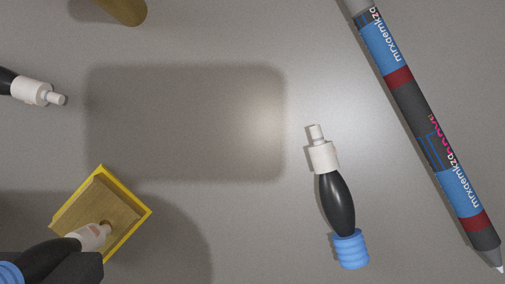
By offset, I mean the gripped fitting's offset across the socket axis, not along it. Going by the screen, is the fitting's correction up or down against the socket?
The correction is up on the screen.

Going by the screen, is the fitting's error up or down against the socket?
The error is down on the screen.

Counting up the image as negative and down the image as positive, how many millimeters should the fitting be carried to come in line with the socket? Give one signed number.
-1.0 mm

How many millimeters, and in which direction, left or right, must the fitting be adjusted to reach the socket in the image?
0.7 mm, left

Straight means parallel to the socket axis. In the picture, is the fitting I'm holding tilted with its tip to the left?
No

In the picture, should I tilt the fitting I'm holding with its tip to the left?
Yes

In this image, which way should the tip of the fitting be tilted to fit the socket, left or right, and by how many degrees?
Left, 12 degrees
